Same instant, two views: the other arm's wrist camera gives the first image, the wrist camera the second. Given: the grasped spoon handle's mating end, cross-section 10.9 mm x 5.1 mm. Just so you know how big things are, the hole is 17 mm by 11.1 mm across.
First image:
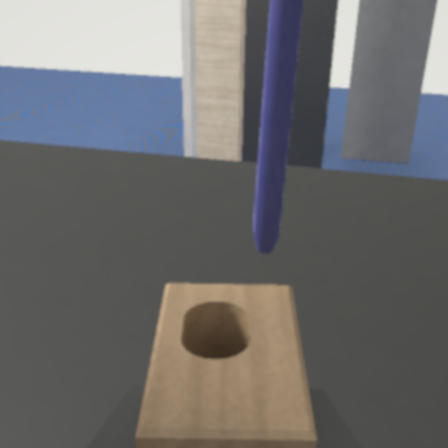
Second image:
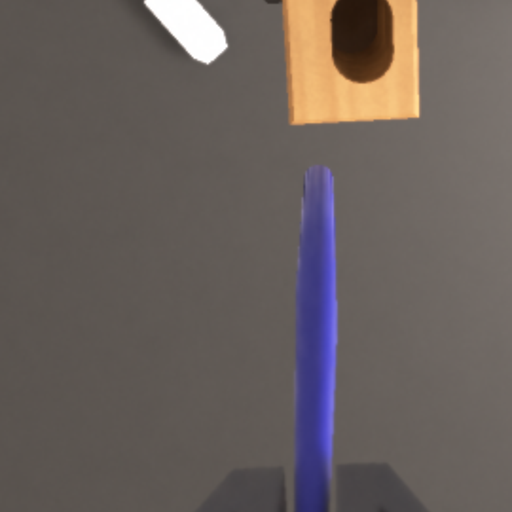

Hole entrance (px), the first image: (216, 328)
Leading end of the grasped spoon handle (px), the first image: (264, 246)
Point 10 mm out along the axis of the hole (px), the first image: (216, 275)
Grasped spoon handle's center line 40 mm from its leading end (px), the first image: (283, 33)
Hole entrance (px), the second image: (362, 36)
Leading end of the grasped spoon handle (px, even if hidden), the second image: (319, 187)
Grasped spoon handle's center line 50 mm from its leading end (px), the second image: (316, 292)
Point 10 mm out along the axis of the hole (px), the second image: (366, 44)
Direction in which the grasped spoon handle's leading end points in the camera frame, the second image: [0.00, -0.31, 0.95]
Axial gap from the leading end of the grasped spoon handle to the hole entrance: 1.8 mm
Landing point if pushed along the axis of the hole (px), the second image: (319, 184)
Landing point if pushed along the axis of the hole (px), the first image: (264, 254)
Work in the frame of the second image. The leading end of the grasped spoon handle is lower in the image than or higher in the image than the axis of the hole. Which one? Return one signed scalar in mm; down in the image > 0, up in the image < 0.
27.5
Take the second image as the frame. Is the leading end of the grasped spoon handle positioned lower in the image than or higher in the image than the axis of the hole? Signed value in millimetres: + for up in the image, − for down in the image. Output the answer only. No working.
-27.5
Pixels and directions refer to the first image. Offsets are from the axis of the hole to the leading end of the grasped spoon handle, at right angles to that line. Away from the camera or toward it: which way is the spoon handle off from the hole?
away
